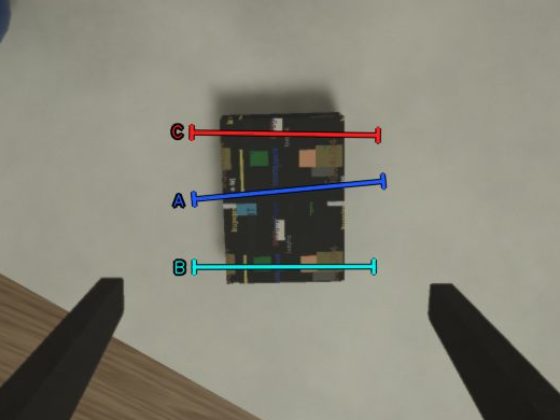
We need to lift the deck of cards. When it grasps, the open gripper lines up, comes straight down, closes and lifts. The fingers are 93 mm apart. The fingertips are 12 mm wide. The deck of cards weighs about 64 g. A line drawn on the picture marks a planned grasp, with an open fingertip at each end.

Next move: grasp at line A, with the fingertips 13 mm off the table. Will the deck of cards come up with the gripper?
Yes
